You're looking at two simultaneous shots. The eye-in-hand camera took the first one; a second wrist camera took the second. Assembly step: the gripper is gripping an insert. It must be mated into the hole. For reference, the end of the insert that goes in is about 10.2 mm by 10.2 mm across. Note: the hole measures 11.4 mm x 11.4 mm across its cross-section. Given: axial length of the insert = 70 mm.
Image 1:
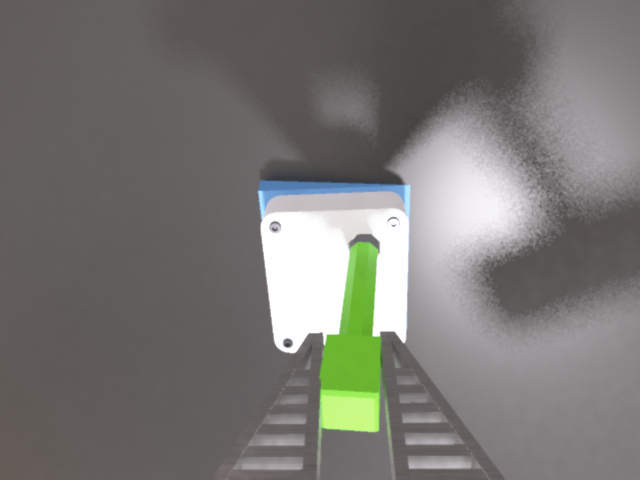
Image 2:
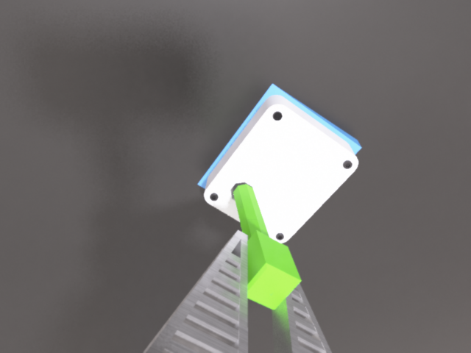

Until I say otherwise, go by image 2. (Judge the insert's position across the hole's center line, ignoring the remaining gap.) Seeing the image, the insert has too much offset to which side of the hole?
The right
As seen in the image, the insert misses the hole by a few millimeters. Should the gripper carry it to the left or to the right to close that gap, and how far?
To the left, 1 mm
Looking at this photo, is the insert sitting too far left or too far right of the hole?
It's sitting too far right.
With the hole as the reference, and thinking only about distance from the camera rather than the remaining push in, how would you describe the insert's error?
Closer to the camera than the target
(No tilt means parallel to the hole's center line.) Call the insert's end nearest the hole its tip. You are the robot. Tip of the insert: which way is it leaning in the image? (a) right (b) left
b
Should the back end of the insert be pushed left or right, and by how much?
Left, 8.5°
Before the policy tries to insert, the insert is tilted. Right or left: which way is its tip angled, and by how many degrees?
Left, 8.5 degrees
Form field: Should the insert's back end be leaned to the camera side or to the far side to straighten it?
The back end should be leaned 2.6° to the far side.
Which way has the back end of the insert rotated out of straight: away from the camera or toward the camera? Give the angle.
Toward the camera, 2.6°
